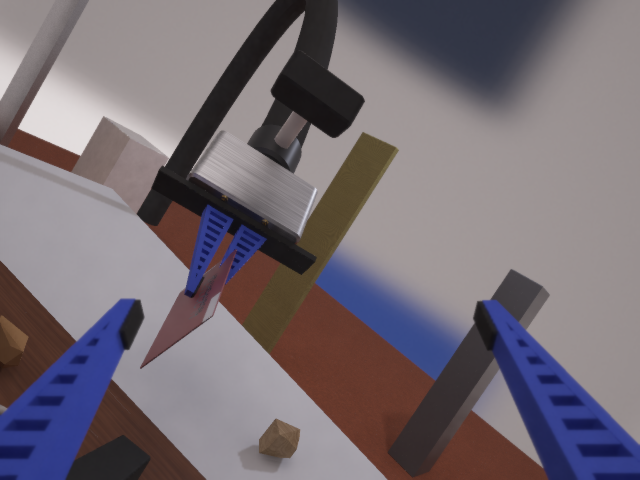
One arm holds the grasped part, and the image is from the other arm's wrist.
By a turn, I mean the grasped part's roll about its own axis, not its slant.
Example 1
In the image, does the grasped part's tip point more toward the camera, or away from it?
Toward

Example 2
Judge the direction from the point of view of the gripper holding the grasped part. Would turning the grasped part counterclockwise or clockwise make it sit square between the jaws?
Clockwise

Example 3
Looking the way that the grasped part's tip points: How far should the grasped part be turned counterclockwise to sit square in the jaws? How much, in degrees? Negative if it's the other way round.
-18

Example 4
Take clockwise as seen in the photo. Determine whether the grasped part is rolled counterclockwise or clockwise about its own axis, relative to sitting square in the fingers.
Clockwise

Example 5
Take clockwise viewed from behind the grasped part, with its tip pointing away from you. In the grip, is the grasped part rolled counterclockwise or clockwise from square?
Counterclockwise
